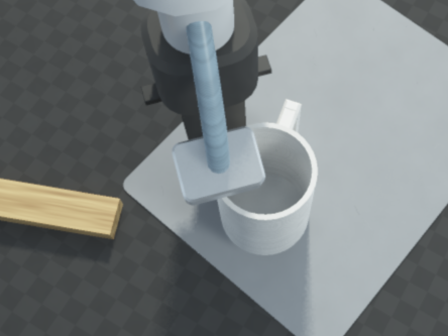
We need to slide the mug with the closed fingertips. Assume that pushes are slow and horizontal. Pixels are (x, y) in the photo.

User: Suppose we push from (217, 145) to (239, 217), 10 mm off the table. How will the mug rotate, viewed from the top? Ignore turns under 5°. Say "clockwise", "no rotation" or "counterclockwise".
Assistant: counterclockwise
